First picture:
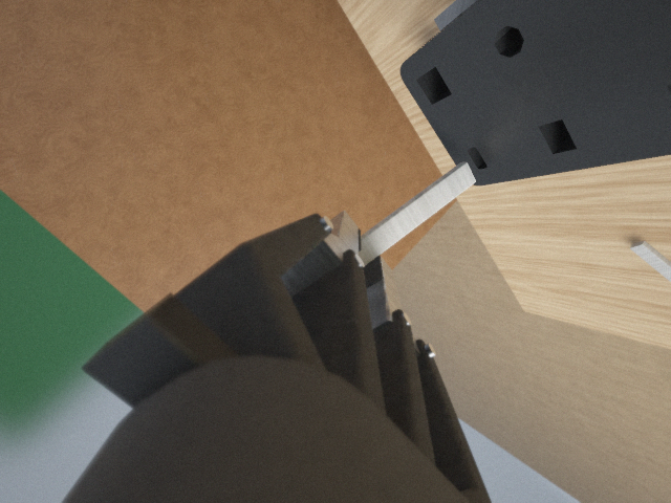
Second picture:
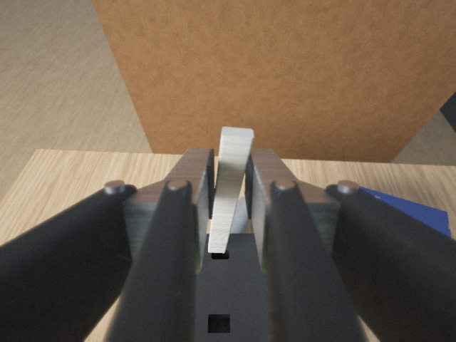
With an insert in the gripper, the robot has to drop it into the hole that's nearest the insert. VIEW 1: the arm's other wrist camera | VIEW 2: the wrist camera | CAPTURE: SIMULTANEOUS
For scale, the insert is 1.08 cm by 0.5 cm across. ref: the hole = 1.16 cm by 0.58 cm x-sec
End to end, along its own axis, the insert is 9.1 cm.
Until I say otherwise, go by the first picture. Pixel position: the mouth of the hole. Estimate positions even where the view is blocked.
(477, 158)
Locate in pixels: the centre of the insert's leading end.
(467, 172)
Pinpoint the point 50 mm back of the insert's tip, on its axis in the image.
(383, 235)
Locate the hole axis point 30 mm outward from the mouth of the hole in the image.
(436, 200)
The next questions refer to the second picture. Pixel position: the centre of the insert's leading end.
(216, 248)
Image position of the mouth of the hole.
(220, 254)
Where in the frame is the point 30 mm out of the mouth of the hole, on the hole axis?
(218, 238)
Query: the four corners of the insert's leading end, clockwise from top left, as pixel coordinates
(208, 244), (225, 245), (225, 253), (207, 252)
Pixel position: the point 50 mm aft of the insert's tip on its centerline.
(225, 202)
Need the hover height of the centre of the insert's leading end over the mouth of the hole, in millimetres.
7 mm
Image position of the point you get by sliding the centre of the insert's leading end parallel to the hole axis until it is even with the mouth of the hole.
(217, 252)
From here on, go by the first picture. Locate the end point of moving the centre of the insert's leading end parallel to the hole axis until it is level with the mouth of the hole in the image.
(477, 162)
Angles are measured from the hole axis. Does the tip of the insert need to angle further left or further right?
Further left
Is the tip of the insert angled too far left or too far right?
Too far right
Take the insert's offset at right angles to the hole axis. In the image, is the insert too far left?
No
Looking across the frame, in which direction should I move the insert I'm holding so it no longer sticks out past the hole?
To the left.
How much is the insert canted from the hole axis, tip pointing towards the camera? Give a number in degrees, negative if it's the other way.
3.6
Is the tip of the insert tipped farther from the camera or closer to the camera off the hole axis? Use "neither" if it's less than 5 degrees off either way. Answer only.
neither
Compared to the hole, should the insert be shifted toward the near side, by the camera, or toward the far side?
Toward the near side, 2 mm.
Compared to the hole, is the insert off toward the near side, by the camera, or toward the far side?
Toward the far side, 2 mm.
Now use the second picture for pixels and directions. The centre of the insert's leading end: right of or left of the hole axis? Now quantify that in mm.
Left, 2 mm
